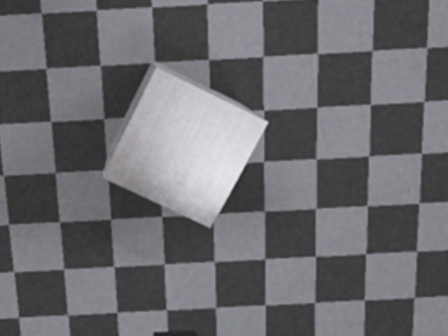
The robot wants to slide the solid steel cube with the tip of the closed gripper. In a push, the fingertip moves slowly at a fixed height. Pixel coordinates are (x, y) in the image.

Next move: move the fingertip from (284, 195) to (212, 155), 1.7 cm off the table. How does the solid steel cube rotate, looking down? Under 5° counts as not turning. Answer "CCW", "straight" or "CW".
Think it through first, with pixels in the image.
In the image, it goes mostly left.
The center of mass is at (178, 136).
The push's line passes through the center of mass.
Pushing left, through the center of mass, slides it with almost no turn.
Answer: straight
